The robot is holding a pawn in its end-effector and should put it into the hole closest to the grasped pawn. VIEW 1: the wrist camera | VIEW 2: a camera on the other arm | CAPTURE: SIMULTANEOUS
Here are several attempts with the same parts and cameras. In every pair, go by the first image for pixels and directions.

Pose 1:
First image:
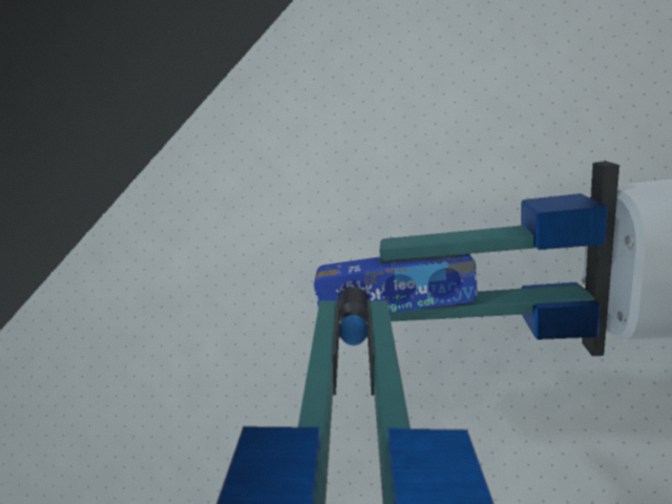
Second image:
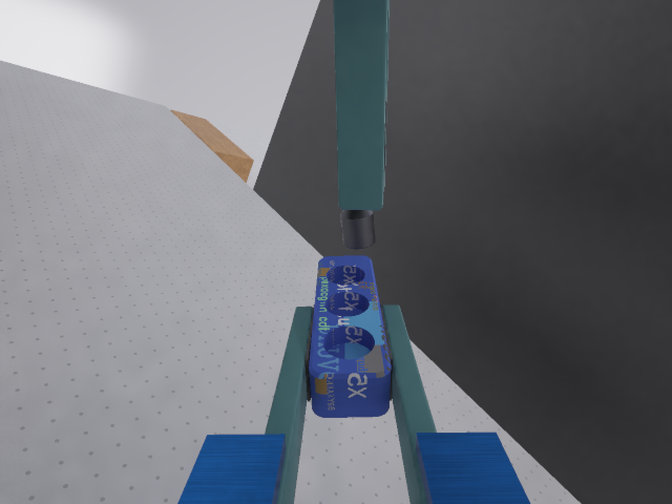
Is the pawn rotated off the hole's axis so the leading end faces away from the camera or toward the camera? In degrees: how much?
Toward, 5°
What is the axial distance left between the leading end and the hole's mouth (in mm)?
14.5 mm

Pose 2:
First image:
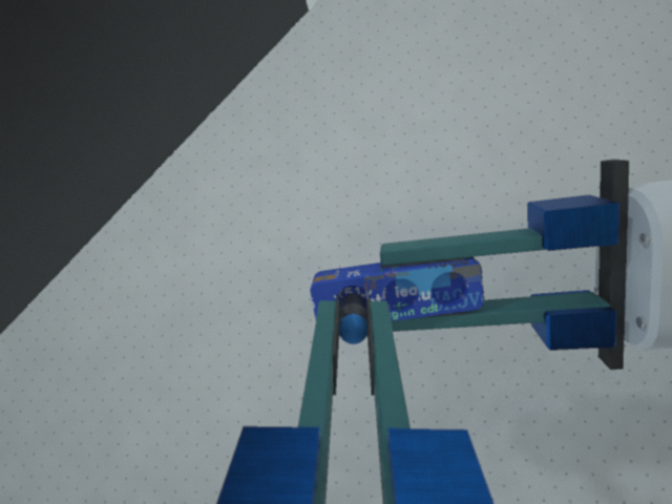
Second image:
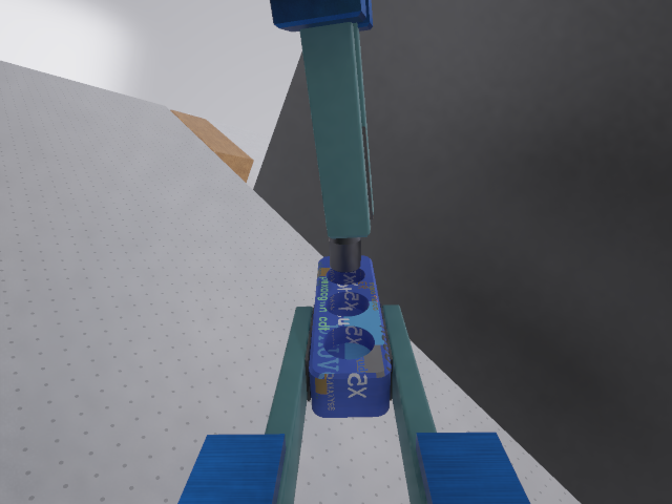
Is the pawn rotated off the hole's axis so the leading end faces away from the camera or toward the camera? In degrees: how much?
0°
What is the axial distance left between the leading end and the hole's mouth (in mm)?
4.3 mm

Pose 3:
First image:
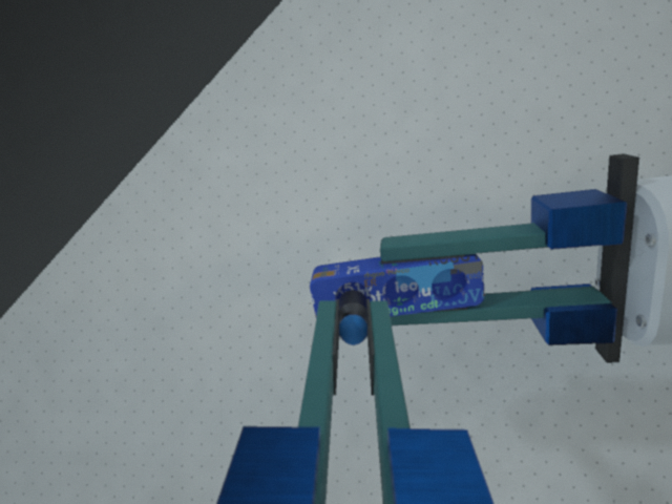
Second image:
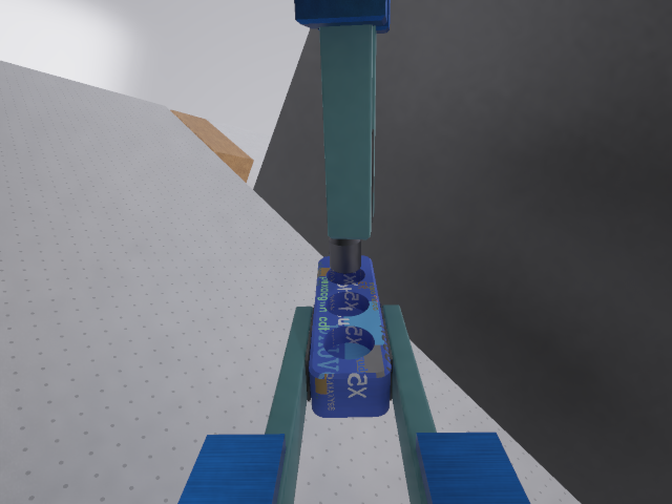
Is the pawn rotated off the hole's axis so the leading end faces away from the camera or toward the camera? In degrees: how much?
0°
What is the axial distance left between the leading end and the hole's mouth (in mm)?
3.7 mm

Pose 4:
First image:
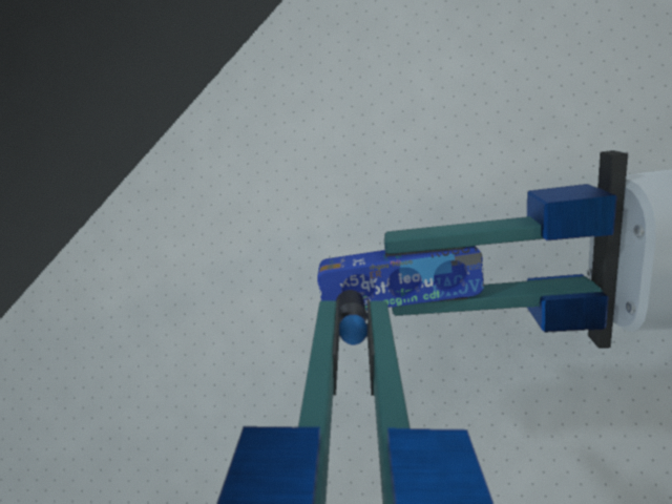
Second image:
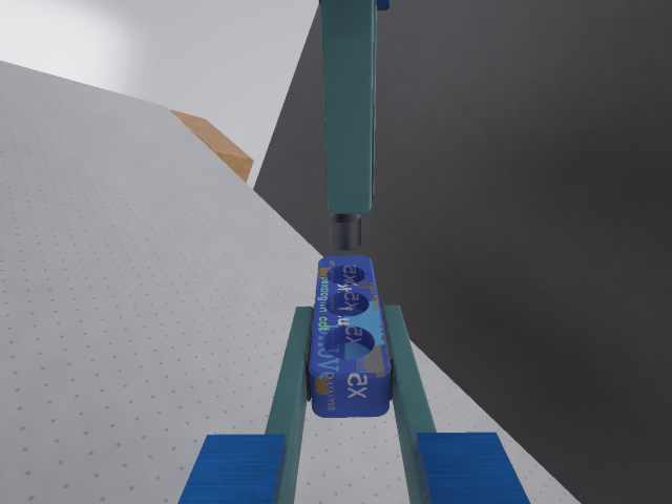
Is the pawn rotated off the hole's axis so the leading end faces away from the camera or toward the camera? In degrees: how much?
0°
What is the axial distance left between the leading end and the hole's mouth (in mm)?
12.0 mm
